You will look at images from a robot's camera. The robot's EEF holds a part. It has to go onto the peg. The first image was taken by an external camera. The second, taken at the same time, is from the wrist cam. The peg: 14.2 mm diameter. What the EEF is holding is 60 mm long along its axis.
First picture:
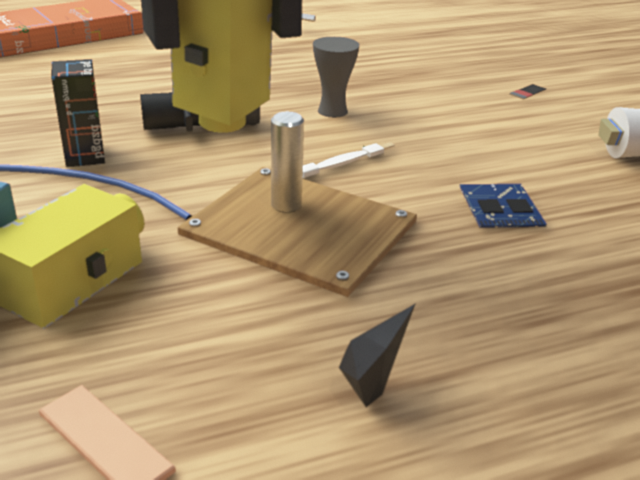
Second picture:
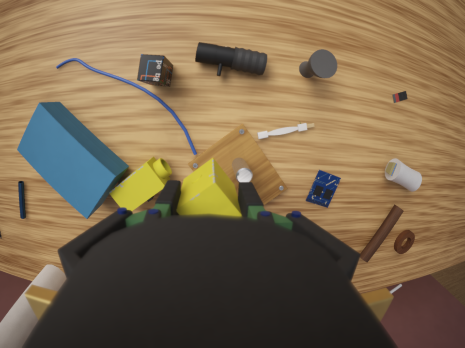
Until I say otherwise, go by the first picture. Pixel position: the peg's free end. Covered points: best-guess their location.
(287, 117)
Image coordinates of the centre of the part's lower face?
(222, 121)
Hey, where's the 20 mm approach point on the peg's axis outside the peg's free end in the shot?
(288, 72)
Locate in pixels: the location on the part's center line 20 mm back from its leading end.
(222, 76)
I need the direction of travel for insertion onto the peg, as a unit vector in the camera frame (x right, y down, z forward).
[-0.03, 0.84, 0.55]
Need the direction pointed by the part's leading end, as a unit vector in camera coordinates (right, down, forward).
[-0.07, 0.81, 0.58]
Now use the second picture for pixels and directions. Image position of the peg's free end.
(244, 176)
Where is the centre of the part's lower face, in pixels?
(209, 178)
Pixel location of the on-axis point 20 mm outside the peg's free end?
(248, 184)
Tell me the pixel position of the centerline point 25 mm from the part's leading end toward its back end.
(209, 190)
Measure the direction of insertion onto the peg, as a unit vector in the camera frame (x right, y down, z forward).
[-0.08, -0.27, 0.96]
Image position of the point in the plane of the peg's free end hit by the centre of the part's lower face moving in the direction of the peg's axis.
(209, 177)
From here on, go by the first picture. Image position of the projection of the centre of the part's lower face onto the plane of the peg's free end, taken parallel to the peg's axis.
(222, 127)
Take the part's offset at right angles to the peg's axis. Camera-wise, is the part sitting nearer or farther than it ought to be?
nearer
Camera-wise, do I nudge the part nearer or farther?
farther
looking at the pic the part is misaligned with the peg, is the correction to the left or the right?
to the right
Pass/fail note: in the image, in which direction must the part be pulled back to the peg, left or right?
Right
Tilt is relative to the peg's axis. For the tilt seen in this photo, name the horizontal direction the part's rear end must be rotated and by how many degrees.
Left, 1.7°
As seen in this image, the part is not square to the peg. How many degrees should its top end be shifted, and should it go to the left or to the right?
1.7 degrees, to the left
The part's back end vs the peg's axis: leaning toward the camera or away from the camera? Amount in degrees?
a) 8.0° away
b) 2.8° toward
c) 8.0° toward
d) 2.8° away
b
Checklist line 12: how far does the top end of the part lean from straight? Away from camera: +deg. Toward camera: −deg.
-2.8°
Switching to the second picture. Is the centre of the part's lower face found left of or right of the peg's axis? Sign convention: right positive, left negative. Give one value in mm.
-28
